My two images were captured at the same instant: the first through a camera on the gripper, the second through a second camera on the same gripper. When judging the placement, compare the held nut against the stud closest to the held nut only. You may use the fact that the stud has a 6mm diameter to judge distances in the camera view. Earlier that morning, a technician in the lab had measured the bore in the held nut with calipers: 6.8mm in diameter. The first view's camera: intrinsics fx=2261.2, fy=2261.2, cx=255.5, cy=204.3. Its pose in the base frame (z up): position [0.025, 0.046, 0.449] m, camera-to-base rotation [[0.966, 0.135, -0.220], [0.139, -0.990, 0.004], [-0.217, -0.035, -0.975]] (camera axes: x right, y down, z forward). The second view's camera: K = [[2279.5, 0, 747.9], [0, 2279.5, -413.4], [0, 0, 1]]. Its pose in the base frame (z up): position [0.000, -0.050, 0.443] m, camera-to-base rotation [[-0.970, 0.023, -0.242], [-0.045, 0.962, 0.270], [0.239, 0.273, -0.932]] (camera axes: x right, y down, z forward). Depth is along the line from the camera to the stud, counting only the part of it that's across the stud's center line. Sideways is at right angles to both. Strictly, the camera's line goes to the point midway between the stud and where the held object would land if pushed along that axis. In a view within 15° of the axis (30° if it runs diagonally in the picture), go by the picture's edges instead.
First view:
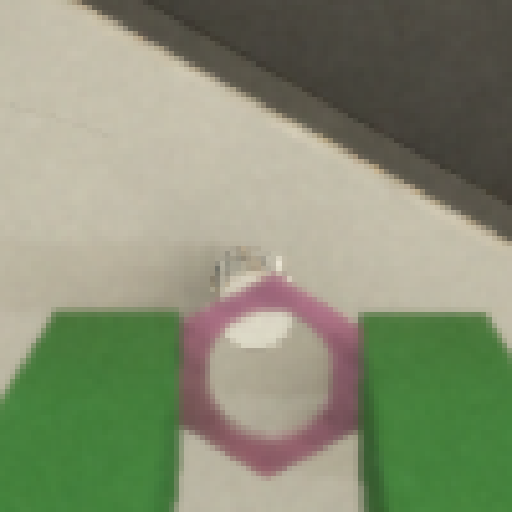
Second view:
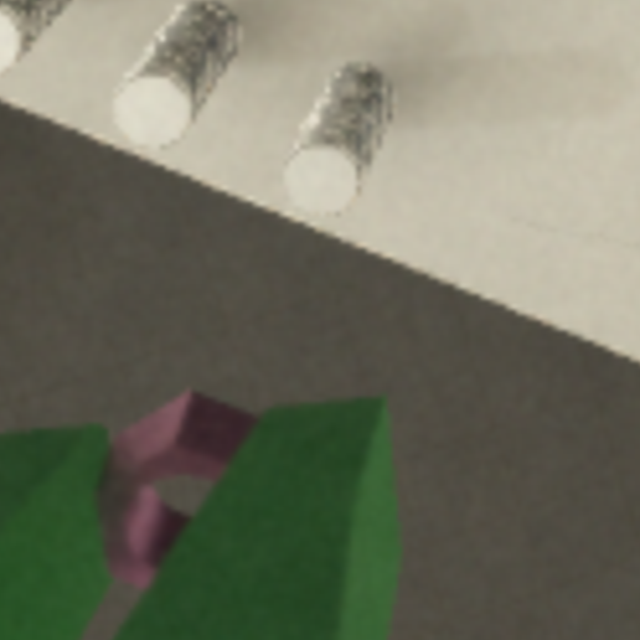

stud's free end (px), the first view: (254, 311)
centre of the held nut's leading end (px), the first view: (270, 370)
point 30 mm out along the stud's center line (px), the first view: (266, 388)
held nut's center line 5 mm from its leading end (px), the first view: (269, 376)
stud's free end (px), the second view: (320, 180)
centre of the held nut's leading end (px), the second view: (204, 468)
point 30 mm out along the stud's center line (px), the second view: (221, 393)
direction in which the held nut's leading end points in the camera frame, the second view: [-0.03, -0.28, 0.96]
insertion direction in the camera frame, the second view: [0.01, -0.17, 0.99]
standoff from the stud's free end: 35.0 mm
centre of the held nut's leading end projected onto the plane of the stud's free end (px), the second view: (323, 205)
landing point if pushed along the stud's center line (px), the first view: (255, 285)
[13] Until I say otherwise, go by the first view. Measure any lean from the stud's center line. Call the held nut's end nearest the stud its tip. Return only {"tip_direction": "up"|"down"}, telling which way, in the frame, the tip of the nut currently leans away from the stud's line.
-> {"tip_direction": "down"}
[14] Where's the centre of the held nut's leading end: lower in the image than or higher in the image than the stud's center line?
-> higher
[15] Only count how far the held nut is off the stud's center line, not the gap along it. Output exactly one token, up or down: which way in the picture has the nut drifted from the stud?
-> up
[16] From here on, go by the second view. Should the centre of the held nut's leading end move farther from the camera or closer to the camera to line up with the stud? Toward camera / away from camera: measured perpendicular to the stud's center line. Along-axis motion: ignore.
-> closer
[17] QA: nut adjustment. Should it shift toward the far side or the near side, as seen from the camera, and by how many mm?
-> Near side, 1.7 mm
